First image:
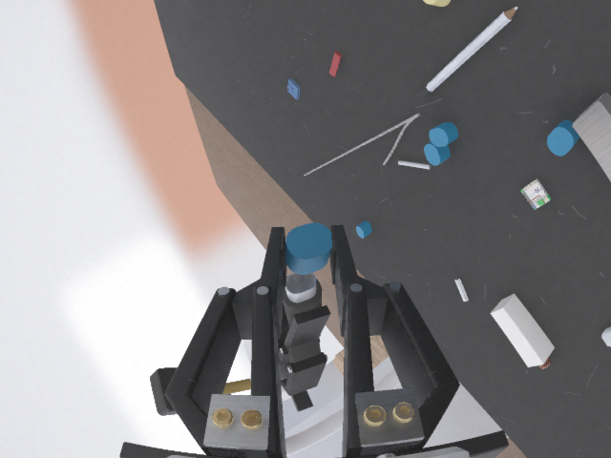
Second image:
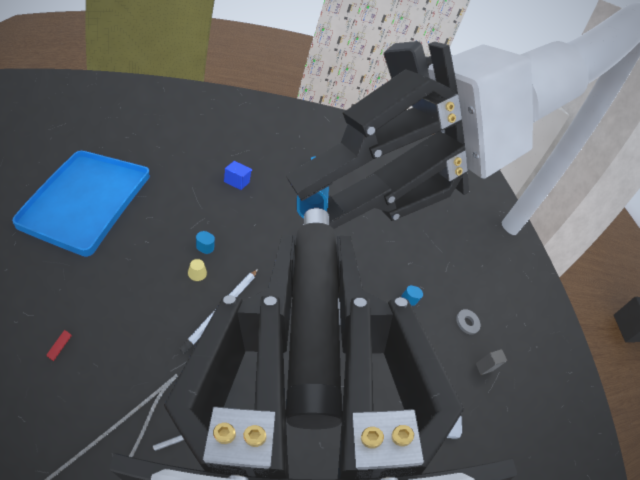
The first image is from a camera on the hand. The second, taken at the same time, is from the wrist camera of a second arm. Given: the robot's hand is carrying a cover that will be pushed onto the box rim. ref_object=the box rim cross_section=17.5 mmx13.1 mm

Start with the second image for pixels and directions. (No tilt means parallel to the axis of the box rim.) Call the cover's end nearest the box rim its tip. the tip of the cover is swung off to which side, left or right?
left
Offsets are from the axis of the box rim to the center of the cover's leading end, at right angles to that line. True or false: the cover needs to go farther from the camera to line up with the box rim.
False
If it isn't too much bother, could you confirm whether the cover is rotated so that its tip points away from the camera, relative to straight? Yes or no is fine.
No
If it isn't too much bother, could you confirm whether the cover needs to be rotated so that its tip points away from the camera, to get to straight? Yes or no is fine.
Yes
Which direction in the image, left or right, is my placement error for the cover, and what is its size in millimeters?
Left, 2.8 mm
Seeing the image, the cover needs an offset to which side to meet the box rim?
The right
